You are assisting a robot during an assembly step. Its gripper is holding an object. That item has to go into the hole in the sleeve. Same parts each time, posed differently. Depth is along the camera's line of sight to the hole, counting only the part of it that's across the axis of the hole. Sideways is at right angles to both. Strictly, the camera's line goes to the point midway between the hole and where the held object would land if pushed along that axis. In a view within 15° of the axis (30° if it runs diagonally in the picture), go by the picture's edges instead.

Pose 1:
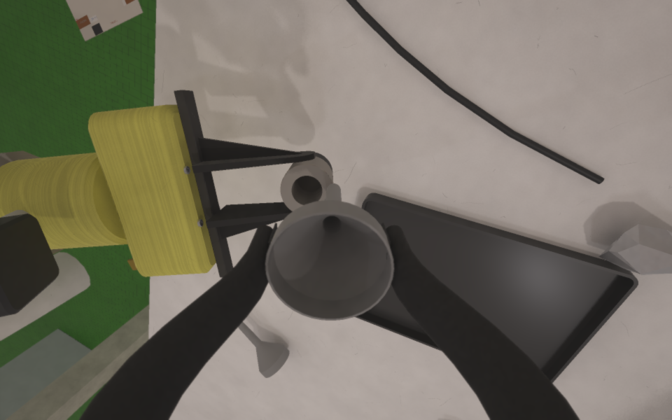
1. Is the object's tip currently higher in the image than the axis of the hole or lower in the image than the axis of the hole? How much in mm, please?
Higher, 0.7 mm

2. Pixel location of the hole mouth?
[307, 190]

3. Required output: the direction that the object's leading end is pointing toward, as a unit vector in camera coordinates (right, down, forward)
[0.03, -0.40, 0.91]

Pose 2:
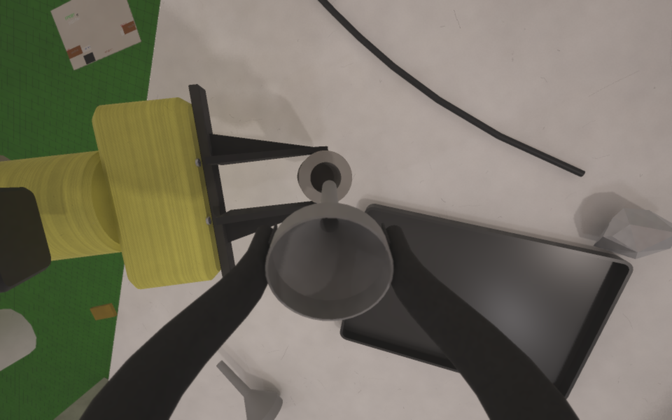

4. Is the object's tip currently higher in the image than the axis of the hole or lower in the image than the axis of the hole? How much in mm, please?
Lower, 5.1 mm

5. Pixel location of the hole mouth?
[325, 177]

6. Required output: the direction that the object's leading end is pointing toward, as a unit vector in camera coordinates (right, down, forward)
[0.00, -0.43, 0.90]

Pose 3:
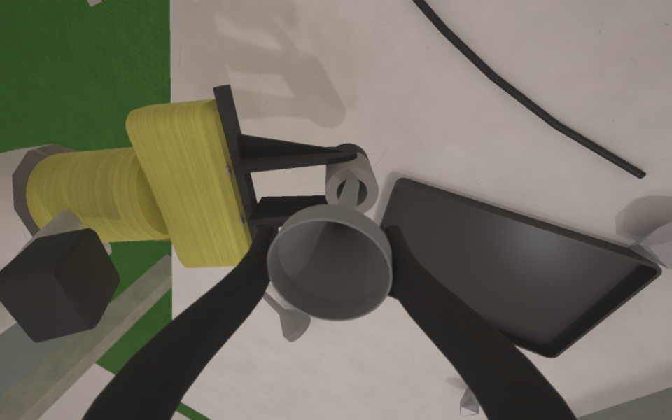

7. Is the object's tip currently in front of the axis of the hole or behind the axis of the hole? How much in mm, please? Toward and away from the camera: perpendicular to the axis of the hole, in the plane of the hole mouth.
In front, 5.6 mm

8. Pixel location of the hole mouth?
[351, 193]

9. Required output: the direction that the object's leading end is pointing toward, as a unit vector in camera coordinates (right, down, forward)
[0.17, -0.46, 0.87]

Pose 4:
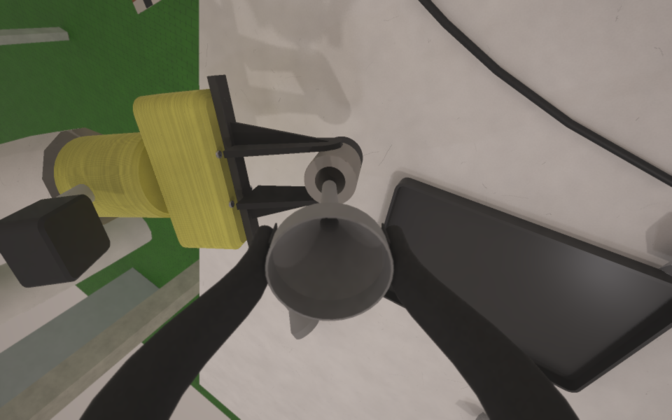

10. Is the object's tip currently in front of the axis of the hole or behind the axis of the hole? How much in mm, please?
Behind, 1.9 mm

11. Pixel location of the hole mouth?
[330, 181]

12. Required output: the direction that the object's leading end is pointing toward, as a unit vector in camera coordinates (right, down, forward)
[0.00, -0.43, 0.90]

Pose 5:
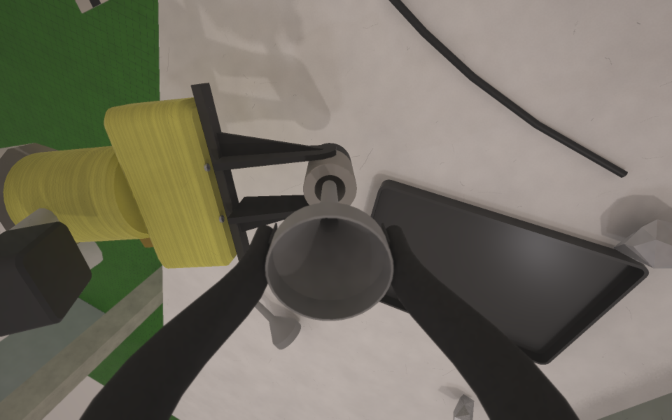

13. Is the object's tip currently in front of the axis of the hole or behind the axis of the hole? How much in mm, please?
In front, 1.8 mm

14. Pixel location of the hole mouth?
[330, 189]

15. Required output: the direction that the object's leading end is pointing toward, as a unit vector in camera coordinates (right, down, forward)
[0.00, -0.43, 0.90]

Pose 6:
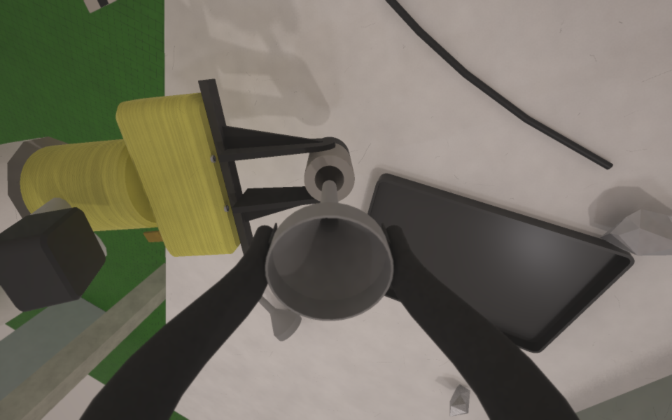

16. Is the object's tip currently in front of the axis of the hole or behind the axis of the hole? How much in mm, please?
0.0 mm

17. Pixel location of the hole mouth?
[329, 179]

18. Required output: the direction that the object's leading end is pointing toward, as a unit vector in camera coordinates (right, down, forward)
[0.00, -0.43, 0.90]

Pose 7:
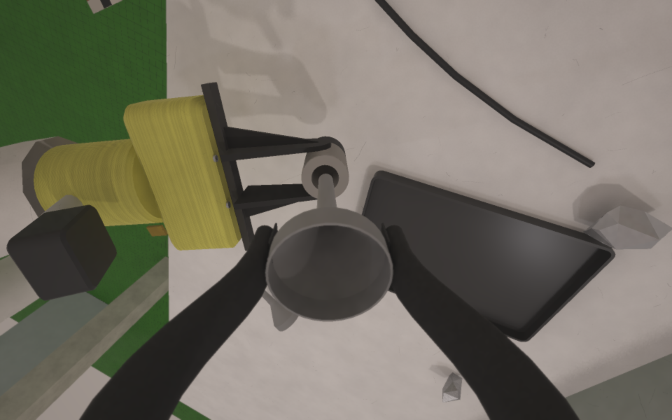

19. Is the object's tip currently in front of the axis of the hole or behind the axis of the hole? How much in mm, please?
In front, 7.5 mm

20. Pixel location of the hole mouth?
[325, 178]

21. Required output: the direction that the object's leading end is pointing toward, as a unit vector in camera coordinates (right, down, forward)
[-0.03, -0.50, 0.87]

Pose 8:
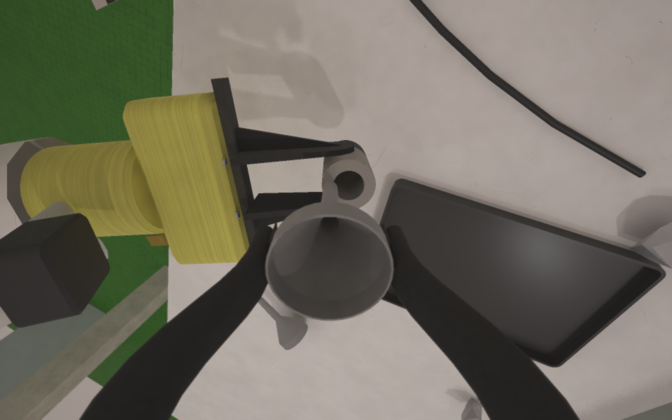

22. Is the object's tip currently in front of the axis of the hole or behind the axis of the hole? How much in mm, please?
Behind, 0.4 mm

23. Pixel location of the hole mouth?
[348, 185]

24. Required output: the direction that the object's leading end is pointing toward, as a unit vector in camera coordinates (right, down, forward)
[0.01, -0.42, 0.91]
